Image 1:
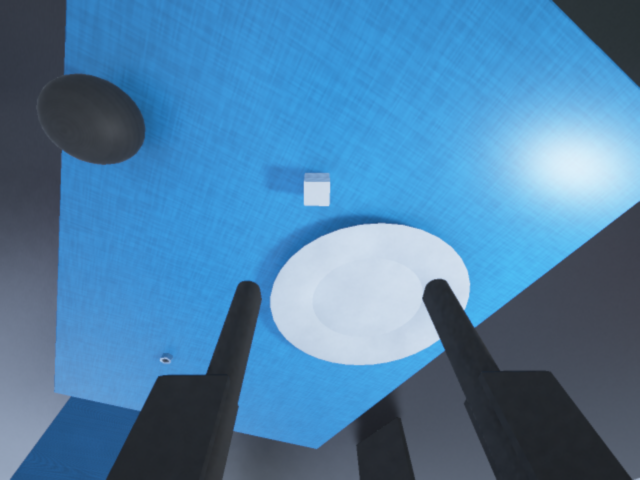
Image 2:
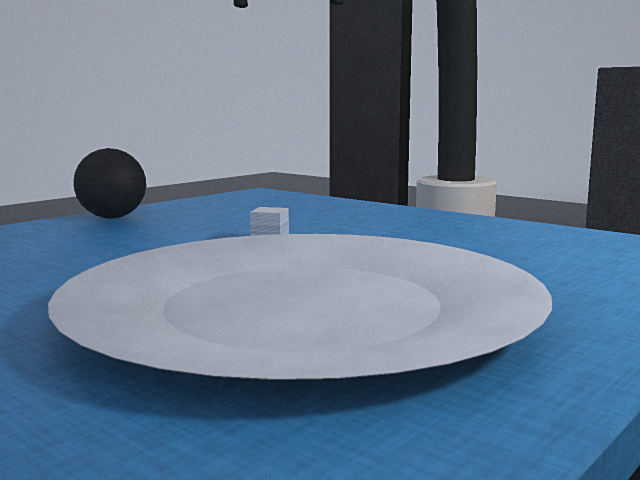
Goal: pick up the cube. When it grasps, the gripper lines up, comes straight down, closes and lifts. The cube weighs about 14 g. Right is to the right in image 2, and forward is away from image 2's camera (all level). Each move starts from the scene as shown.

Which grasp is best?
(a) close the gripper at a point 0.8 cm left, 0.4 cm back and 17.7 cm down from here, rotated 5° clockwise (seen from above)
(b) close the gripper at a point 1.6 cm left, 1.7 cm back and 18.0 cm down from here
(b)

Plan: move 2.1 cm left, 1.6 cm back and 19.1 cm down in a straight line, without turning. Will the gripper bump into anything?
Yes.

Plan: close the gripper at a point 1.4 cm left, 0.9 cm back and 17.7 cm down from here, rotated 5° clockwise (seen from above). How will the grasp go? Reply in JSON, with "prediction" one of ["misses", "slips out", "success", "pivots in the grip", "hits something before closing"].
{"prediction": "success"}

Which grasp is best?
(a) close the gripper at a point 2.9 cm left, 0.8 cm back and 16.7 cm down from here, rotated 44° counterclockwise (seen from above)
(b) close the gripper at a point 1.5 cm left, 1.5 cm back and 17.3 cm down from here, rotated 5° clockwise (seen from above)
(b)

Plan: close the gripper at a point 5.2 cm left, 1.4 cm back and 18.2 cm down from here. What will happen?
A finger hits the cube on the way in.

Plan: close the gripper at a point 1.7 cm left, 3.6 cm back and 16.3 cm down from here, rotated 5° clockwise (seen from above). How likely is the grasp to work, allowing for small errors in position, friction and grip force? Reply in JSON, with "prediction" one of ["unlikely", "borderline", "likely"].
{"prediction": "borderline"}
